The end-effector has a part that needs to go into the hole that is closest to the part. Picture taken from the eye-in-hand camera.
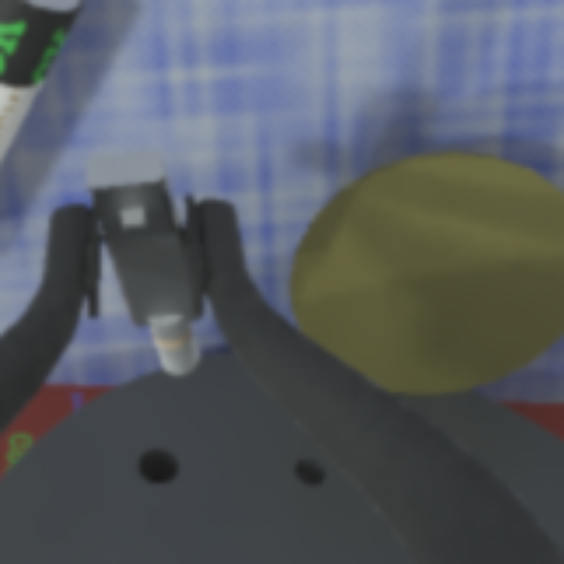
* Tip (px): (180, 356)
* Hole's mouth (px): (158, 466)
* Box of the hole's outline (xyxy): [137, 449, 178, 483]
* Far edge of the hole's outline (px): (159, 449)
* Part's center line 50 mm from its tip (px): (137, 211)
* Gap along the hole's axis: 26.8 mm
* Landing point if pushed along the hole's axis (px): (170, 465)
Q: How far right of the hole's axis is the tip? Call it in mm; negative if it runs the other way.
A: 2.3
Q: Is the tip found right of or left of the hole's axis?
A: Right
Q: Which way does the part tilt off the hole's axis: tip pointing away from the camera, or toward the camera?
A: Away
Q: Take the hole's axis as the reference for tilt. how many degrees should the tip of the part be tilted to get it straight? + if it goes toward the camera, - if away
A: +24°
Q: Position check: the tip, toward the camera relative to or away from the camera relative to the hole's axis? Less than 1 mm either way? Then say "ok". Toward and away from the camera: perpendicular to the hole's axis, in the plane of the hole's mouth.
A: ok
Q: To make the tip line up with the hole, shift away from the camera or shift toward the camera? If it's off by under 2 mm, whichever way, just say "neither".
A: neither
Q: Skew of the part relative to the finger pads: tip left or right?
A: Right
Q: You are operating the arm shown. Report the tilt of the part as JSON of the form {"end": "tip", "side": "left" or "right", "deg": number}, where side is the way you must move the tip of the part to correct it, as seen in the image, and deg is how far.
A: {"end": "tip", "side": "left", "deg": 9}
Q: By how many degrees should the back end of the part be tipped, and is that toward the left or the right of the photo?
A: 9°, toward the right.
